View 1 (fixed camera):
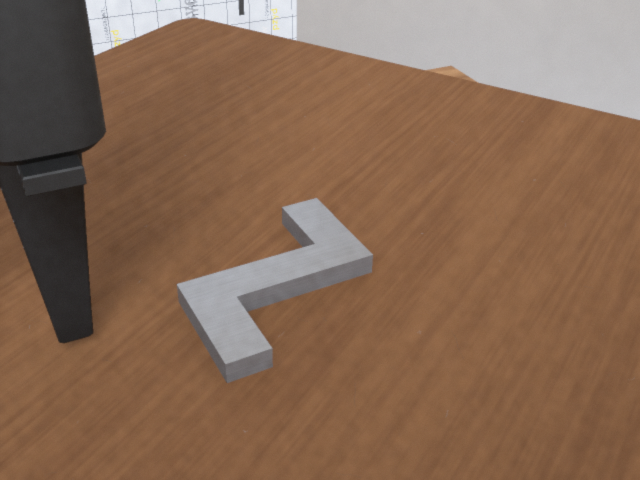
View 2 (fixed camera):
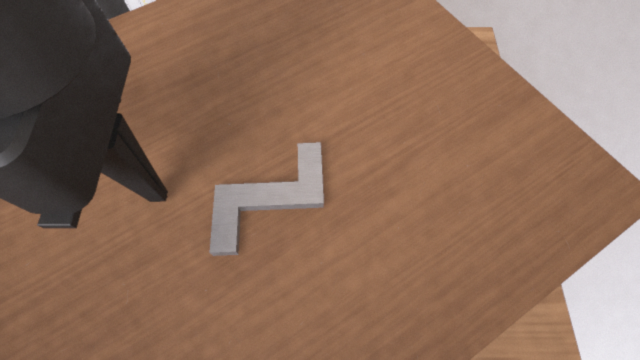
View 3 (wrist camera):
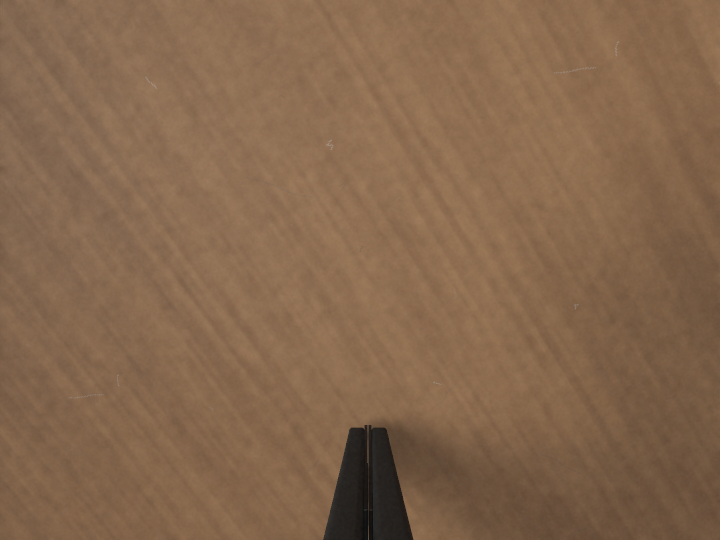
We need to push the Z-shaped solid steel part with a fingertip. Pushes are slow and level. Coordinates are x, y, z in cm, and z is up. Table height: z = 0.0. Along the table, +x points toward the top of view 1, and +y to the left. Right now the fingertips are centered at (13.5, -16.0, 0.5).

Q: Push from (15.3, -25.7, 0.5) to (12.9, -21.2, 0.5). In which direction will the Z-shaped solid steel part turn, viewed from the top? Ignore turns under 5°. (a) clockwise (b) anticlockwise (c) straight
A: a
